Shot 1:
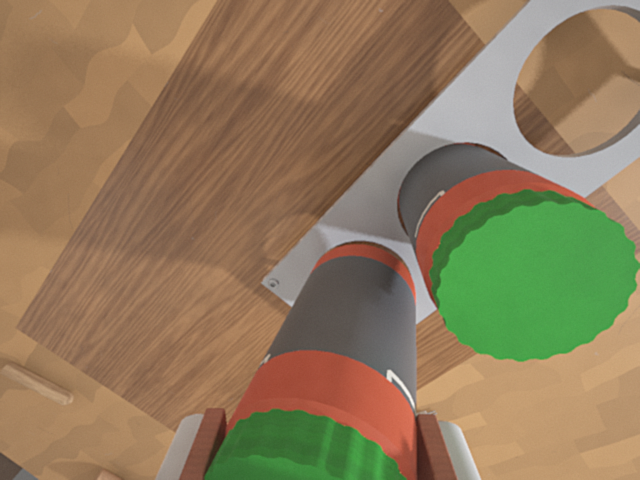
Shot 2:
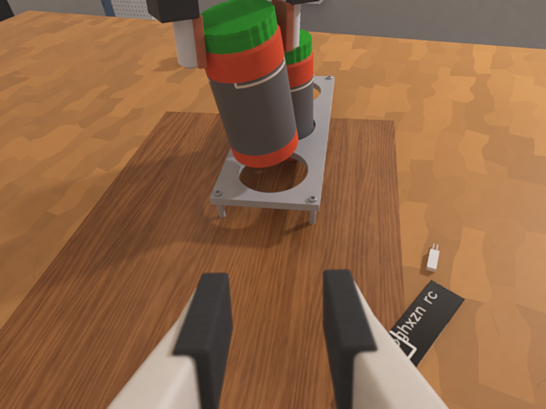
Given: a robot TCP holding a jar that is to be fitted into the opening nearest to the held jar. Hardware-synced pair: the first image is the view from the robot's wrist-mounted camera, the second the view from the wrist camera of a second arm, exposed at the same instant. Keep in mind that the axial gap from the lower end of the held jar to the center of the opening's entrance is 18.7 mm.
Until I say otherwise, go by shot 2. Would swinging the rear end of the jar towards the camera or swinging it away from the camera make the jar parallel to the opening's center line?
away

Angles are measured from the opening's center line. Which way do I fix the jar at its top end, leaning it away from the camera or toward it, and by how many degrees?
Away from the camera, 5°

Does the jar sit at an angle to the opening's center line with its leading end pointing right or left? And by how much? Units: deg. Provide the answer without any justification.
7 deg right

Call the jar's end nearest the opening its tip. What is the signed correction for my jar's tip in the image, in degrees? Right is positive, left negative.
-7°

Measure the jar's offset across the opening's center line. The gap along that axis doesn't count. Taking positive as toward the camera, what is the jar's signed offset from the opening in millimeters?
-8 mm

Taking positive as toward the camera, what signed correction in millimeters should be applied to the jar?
+8 mm

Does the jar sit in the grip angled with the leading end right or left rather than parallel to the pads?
right
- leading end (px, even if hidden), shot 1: (361, 290)
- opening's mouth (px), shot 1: (360, 286)
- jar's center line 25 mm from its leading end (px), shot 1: (353, 319)
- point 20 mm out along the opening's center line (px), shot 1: (360, 306)
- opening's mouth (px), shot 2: (272, 169)
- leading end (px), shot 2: (265, 146)
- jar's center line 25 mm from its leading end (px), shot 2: (259, 121)
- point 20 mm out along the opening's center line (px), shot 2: (271, 150)
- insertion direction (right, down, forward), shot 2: [0.07, 0.74, 0.67]
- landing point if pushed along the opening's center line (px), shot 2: (267, 164)
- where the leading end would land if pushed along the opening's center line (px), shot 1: (360, 272)
